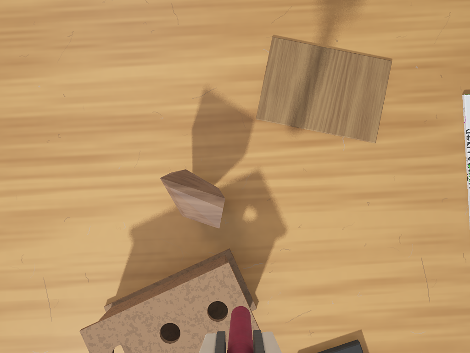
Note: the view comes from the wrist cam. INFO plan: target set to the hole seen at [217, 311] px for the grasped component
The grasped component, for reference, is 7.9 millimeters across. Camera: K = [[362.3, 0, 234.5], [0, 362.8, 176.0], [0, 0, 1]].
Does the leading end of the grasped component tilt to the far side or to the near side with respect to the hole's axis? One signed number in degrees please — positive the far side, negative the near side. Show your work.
If it were straight, the grasped component would be seen about 21° from end-on
It's seen about 14° from end-on
Its back end leans 21 - 14 = 7° to the near side, so its leading end points to the far side
Final answer: 7

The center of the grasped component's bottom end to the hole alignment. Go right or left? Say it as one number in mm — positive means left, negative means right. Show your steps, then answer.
Leading end at [240, 316], hole at [217, 311]
Gap along the axis ≈ 28.1 mm
Pushed straight in, it lands at [239, 293]
Its miss has a component of 21.3 px right
Scale that way ≈ 2.08 px/mm
Offset = 21.3 / 2.08 = 10.2 mm
Final answer: 10.2

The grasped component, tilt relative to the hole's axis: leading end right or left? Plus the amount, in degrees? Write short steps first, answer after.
Leading end at [240, 316]
30 mm back along its center line: [240, 341]
If it were straight, that would be at [242, 352]
The difference has a component of 2.2 px left
At about 3.12 px/mm, that's 2.2 / 3.12 = 0.7 mm
Its back end leans asin(0.7 / 30) = 1° that way, so its leading end points right
Final answer: right, 1°

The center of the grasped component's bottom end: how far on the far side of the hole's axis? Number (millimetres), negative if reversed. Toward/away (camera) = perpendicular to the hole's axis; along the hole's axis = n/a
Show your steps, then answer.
Leading end at [240, 316], hole at [217, 311]
Gap along the axis ≈ 28.1 mm
Pushed straight in, it lands at [239, 293]
Its miss has a component of 18.7 px to the near side
Scale that way ≈ 2.09 px/mm
Offset = 18.7 / 2.09 = 8.9 mm
Final answer: -8.9
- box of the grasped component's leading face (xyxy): [231, 305, 250, 326]
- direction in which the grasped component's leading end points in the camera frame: [0.02, 0.11, 0.99]
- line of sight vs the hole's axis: 20°
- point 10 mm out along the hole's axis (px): [216, 319]
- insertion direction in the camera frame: [0.00, 0.00, 1.00]
